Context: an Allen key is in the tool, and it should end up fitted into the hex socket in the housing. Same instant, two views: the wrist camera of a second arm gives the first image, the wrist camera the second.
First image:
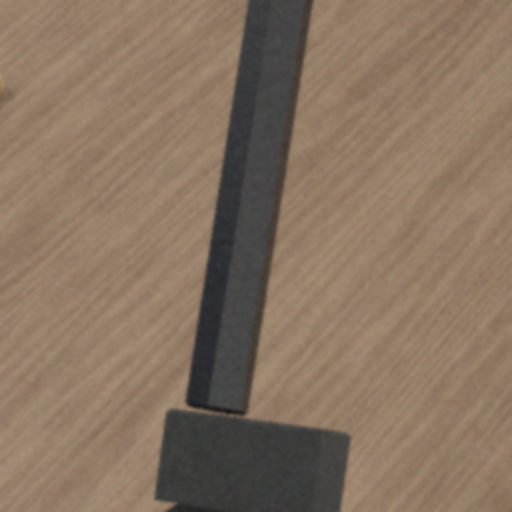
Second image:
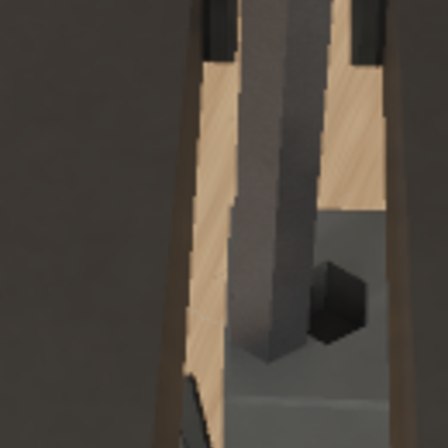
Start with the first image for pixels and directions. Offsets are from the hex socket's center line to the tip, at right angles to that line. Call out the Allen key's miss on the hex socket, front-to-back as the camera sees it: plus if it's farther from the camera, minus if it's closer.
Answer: -1.0 mm
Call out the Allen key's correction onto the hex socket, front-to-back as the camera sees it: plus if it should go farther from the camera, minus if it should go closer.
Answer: +1.0 mm
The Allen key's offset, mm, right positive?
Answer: -4.3 mm
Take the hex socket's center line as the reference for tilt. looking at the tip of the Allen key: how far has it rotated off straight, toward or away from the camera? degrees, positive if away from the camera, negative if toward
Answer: -2°
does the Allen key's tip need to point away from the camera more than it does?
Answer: yes
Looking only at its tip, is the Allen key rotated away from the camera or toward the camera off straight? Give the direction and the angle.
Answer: Toward the camera, 2°
